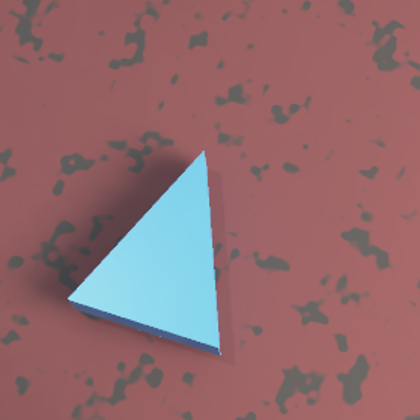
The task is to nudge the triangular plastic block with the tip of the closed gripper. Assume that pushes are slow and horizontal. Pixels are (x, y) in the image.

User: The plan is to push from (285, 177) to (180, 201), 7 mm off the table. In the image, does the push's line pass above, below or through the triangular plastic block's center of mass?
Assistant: Above it

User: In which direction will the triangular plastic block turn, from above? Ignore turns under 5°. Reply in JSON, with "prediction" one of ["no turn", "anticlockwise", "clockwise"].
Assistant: {"prediction": "anticlockwise"}
